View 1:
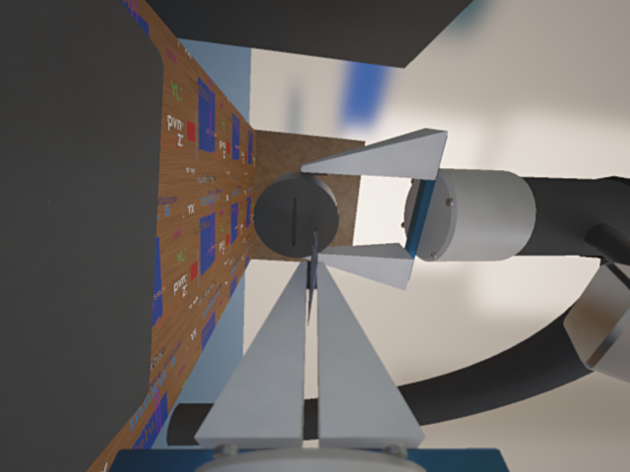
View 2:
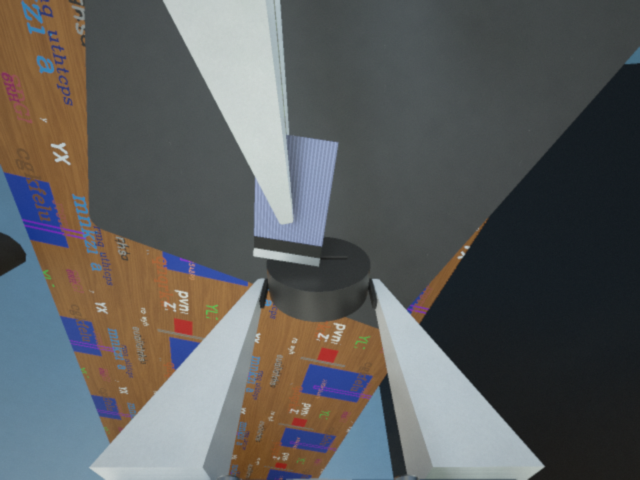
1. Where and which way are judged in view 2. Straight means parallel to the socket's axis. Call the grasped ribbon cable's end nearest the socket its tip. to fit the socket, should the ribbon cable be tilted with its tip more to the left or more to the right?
right

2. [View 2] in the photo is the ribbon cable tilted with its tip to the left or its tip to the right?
left

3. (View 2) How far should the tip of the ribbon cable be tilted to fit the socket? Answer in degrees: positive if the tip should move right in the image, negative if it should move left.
+7°

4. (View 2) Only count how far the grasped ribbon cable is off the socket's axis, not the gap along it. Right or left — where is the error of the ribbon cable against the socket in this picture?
Left

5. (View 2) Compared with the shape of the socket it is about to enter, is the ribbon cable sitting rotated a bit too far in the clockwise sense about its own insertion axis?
Yes

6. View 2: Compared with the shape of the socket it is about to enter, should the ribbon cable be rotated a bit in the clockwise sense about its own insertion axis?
No

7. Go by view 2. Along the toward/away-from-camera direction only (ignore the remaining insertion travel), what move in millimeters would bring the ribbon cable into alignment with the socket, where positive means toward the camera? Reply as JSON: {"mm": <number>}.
{"mm": -10.6}

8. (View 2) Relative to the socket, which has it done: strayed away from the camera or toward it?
toward

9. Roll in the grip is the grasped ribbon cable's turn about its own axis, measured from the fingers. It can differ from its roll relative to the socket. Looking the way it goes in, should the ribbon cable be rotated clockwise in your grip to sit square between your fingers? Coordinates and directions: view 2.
No

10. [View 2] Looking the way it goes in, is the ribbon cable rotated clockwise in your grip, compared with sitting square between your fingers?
Yes

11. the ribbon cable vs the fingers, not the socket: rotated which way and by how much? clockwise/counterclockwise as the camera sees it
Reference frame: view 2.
clockwise, 7°
